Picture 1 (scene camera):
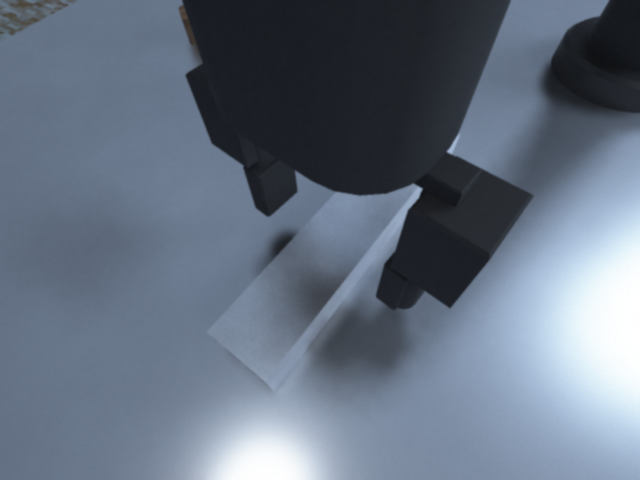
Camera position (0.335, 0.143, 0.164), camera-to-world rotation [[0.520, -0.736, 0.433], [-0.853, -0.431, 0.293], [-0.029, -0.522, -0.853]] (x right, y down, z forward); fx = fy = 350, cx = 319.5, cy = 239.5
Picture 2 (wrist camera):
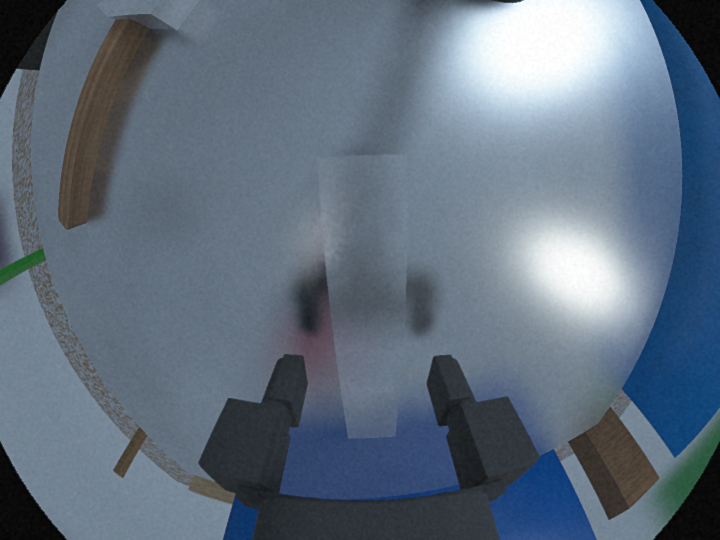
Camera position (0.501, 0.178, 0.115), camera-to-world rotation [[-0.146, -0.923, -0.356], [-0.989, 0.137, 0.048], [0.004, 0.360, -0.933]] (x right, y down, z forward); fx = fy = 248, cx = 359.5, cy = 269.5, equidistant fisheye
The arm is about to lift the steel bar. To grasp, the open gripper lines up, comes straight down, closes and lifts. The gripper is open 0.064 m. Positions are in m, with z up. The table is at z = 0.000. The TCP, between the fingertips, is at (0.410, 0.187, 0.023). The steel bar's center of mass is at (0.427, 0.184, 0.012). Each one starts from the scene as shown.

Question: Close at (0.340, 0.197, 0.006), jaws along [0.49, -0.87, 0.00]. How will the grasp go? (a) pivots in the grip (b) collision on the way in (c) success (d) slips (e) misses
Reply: d

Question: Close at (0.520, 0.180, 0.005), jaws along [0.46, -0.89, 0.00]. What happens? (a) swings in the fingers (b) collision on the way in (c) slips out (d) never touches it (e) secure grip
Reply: c

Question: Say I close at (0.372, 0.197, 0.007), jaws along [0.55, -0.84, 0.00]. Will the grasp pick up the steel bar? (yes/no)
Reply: no

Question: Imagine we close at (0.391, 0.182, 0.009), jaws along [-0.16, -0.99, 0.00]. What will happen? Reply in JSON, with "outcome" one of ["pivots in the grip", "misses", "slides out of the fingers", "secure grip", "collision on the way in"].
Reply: {"outcome": "pivots in the grip"}

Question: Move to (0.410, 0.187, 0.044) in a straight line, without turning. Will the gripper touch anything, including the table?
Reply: No.

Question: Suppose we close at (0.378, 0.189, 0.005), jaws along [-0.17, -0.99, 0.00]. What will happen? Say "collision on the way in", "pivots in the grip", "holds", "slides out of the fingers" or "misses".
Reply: pivots in the grip

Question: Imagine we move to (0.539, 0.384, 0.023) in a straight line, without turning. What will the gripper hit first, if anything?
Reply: The steel bar

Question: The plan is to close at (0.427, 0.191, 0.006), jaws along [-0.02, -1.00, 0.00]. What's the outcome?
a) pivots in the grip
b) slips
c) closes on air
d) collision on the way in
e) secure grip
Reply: e

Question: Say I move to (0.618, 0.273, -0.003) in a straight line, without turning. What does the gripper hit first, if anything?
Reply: The steel bar
